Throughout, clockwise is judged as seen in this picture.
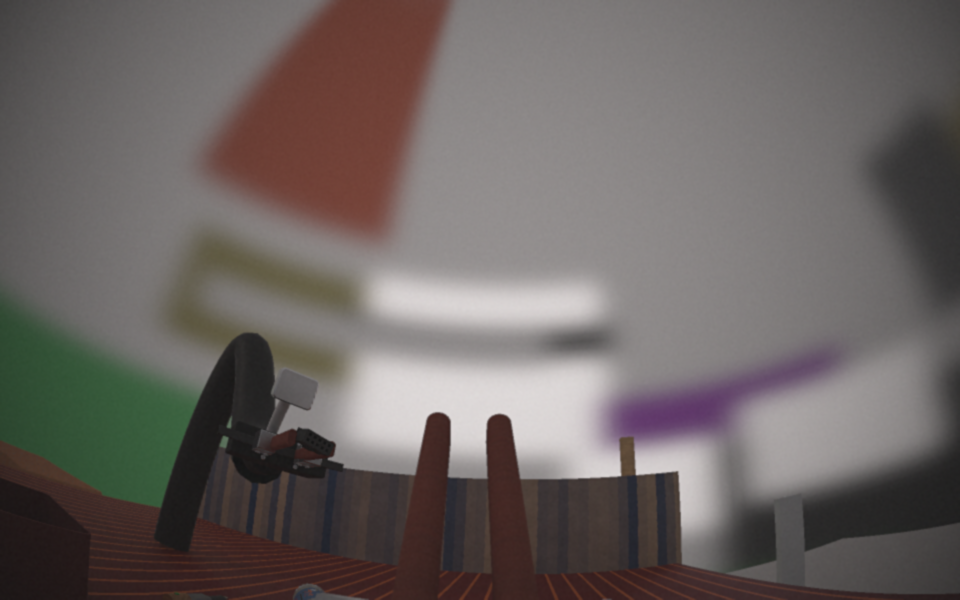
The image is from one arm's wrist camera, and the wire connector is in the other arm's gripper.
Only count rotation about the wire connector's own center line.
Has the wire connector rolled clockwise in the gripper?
yes
